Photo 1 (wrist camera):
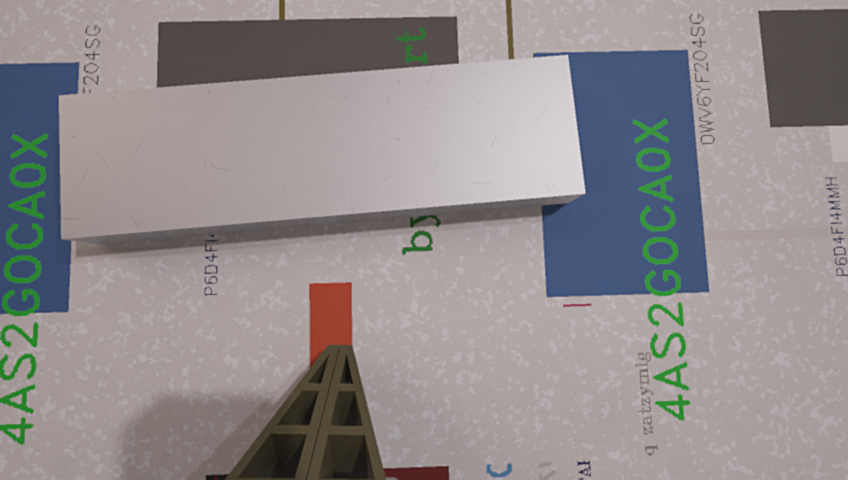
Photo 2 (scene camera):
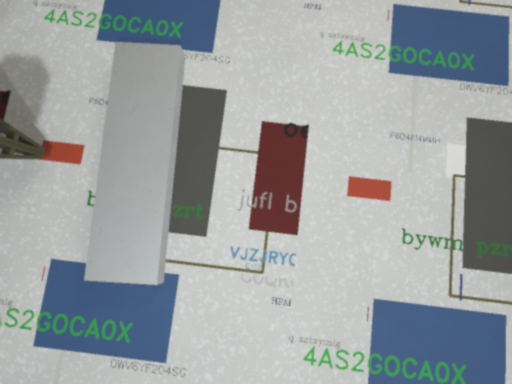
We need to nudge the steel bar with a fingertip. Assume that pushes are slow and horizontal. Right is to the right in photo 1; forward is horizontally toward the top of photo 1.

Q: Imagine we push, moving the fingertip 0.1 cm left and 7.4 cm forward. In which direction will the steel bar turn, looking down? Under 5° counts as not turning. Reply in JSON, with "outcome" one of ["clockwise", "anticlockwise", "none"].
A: {"outcome": "anticlockwise"}
